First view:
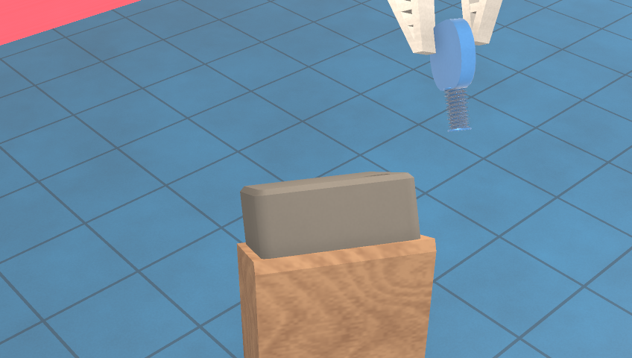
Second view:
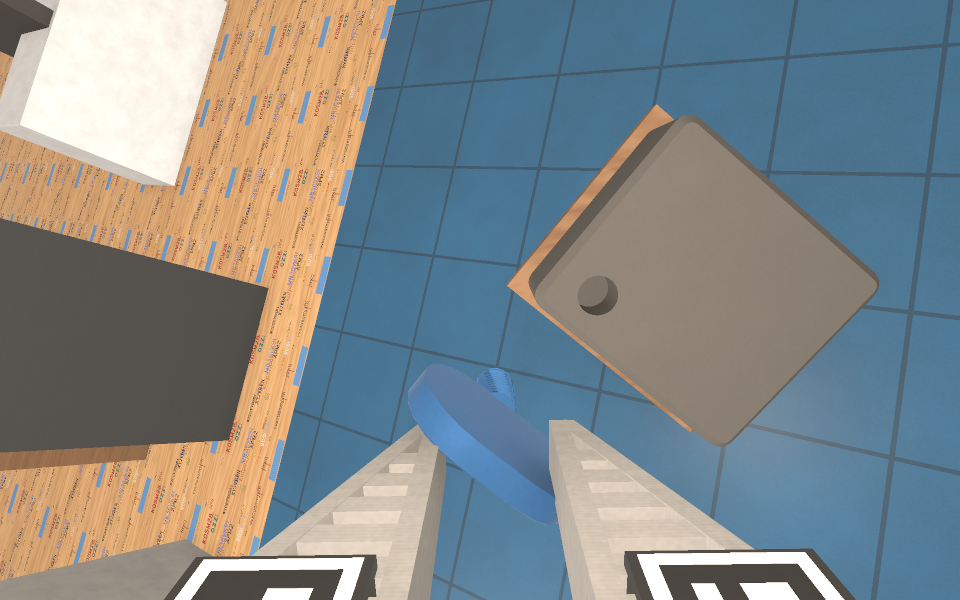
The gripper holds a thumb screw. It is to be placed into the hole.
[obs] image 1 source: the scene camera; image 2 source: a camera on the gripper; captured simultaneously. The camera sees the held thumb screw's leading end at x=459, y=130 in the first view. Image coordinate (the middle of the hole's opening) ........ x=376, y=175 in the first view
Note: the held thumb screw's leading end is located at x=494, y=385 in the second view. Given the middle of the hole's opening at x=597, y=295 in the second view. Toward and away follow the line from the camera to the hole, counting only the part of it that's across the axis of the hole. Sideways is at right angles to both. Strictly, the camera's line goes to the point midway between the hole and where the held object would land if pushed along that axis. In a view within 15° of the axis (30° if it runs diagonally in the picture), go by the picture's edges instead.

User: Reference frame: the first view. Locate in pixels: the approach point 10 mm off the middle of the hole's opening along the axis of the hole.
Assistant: x=373, y=145
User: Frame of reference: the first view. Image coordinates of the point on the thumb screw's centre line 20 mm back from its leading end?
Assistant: x=453, y=69
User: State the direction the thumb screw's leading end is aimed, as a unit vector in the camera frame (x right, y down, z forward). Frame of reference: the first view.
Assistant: [0.11, 0.99, 0.03]
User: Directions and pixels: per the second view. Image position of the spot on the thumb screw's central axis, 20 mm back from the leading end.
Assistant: x=495, y=427
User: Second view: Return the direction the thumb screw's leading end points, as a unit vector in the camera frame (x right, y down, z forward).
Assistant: [0.02, -0.19, 0.98]
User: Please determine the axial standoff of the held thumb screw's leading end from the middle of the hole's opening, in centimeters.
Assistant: 1.16
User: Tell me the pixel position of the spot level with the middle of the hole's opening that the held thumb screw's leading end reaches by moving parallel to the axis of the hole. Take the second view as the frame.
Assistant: x=494, y=367
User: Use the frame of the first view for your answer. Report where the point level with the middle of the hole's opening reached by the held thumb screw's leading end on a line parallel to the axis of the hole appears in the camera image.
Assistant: x=463, y=165
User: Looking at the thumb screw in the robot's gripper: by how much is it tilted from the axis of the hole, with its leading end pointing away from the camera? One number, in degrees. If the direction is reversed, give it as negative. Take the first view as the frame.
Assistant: 0
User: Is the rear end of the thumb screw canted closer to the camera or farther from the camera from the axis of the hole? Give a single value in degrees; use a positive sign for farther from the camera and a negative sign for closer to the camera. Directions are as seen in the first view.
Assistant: 0
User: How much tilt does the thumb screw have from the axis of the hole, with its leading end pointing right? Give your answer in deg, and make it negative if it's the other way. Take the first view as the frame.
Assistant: 0
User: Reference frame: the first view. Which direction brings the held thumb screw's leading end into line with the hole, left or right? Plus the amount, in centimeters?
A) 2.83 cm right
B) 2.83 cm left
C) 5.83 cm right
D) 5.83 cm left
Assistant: B
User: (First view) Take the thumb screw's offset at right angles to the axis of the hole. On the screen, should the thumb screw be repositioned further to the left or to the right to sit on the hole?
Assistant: It should be repositioned further to the left.
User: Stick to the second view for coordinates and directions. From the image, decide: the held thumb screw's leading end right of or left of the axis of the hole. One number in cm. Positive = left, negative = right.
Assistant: +2.76
